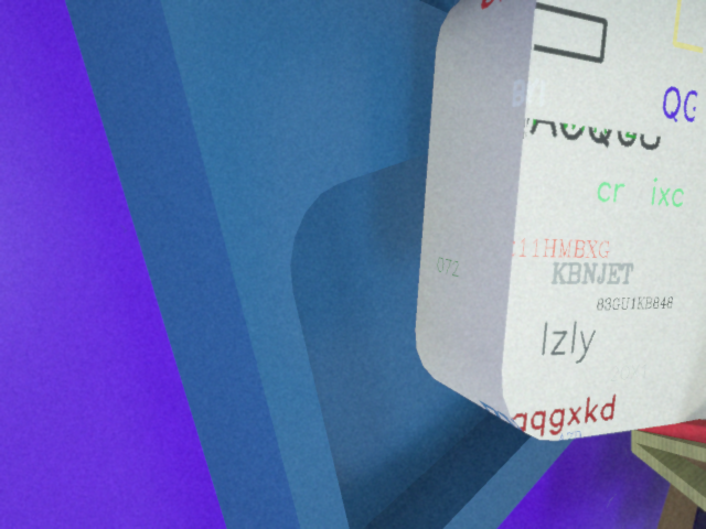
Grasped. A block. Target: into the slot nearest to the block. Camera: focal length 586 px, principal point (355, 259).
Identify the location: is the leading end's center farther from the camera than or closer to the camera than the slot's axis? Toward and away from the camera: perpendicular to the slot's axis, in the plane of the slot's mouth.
Farther
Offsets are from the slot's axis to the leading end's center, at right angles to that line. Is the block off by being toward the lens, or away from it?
Away from the lens, 8.5 mm.
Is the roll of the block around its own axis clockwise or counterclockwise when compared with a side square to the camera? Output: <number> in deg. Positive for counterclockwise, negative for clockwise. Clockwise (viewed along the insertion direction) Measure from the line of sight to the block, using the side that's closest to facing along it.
-0.8
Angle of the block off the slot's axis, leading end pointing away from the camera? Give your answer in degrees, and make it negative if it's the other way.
20.4
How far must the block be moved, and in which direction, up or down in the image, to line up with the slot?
23.6 mm down
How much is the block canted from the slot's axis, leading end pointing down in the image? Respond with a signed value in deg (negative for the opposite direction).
-4.9
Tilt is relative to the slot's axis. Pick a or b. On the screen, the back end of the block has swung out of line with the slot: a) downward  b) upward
a
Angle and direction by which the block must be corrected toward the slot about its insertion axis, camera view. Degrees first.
17.8° counterclockwise
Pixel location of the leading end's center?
(581, 203)
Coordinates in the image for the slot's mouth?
(457, 334)
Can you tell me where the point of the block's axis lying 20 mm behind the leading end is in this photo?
(694, 209)
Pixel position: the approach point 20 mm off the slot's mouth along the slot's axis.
(568, 355)
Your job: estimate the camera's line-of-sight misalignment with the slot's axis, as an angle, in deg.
55.2°
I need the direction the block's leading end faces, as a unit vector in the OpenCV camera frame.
[-0.40, -0.12, 0.91]
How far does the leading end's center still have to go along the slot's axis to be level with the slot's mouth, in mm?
16.0 mm
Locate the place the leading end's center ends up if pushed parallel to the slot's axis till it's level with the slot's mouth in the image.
(496, 204)
